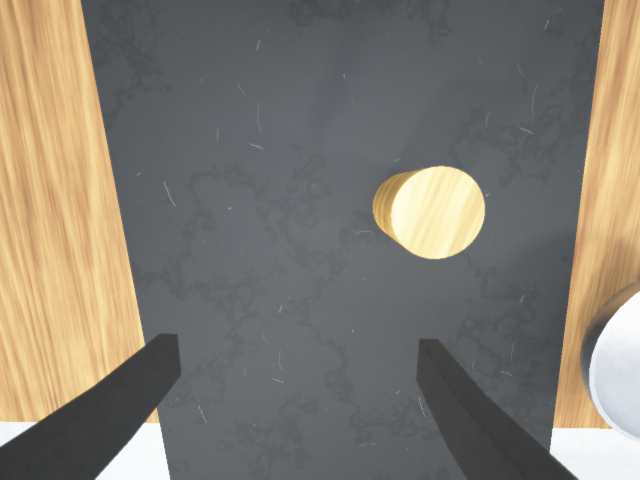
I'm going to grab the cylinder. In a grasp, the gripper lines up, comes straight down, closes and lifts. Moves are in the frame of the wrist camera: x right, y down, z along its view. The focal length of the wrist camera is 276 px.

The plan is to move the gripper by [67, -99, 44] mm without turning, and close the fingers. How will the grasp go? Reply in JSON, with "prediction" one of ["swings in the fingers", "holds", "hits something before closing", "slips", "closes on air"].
{"prediction": "closes on air"}

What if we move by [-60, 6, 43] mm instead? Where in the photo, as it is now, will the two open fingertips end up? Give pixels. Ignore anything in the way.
[109, 333] and [279, 337]

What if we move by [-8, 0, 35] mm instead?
[199, 326] and [378, 330]

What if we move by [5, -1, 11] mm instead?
[204, 341] and [419, 345]

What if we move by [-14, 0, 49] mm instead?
[198, 319] and [361, 322]
